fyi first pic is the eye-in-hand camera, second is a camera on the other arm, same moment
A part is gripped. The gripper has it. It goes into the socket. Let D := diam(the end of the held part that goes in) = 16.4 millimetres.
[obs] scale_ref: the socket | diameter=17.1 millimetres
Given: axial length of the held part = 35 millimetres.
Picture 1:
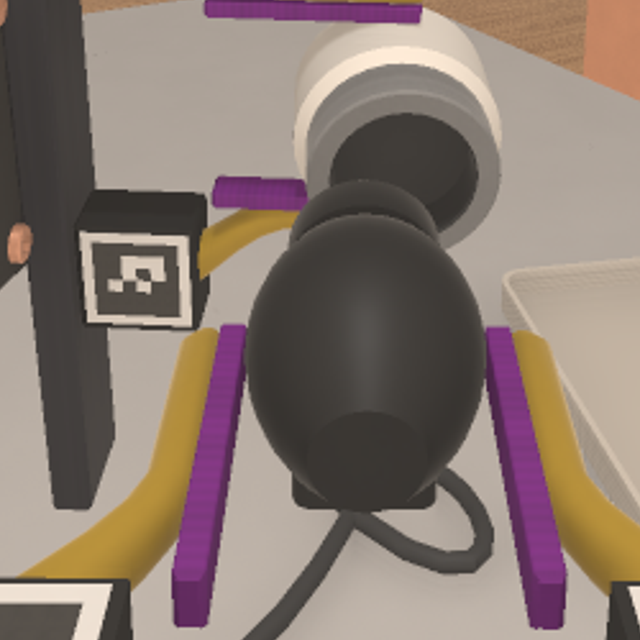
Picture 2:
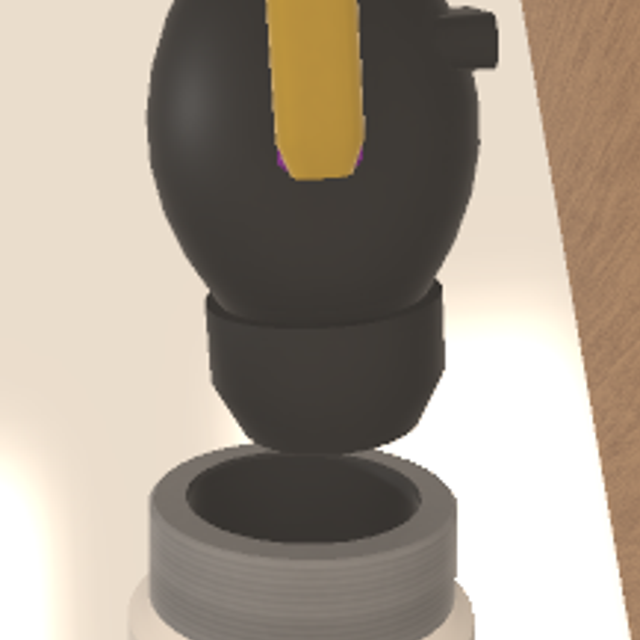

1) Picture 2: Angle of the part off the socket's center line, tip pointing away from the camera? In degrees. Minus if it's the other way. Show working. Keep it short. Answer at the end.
If it were straight, the part would be seen about 71° from end-on
It's seen about 68° from end-on
Its rear end leans 71 - 68 = 3° towards the camera, so its tip points away from the camera
=> 3
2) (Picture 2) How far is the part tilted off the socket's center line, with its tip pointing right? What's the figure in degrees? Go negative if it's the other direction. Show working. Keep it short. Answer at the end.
Tip at [330, 418]
10 mm back along its center line: [322, 281]
If it were straight, that would be at [333, 279]
The difference has a component of 11.5 px left
At about 14.47 px/mm, that's 11.5 / 14.47 = 0.8 mm
Its rear end leans asin(0.8 / 10) = 5° that way, so its tip points right
=> 5
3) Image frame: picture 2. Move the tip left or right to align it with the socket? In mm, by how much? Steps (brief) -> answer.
Tip at [330, 418], socket at [303, 492]
Gap along the axis ≈ 7.6 mm
Pushed straight in, it lands at [328, 521]
Its miss has a component of 25.5 px right
Scale that way ≈ 13.62 px/mm
Offset = 25.5 / 13.62 = 1.9 mm
=> left, 1.9 mm
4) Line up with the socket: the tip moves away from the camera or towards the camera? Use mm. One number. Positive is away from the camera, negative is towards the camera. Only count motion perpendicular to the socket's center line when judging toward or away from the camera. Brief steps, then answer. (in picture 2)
Picture 2: tip at [330, 418], socket at [303, 492]
Picture 1: tip at [363, 230], socket at [404, 179]
Let g be the gap along the axis, d the offset away from picture 2's camera, and s the offset to the right in picture 2
s ≈ 1.9 mm
In picture 2 it looks 5.1 mm out along the axis: 0.92 g + 0.38 d = 5.1
In picture 1 it looks -5.3 mm across the axis (right is positive): 0.98 d - 0.19 s = -5.3
Solving: g = 7.6 mm, d = -5.0 mm
=> 5.0
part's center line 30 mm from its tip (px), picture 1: [366, 417]
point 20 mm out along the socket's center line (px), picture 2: [308, 231]
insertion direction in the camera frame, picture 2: [-0.02, 0.99, 0.14]
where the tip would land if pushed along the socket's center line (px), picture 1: [360, 192]
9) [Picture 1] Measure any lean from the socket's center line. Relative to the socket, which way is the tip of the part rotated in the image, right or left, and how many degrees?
Right, 2 degrees
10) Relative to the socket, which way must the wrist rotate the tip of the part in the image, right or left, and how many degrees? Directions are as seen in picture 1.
Left, 2 degrees
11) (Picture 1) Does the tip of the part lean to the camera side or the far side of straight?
It leans to the far side, by 5°.
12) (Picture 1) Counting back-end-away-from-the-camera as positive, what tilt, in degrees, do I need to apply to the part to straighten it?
5 degrees
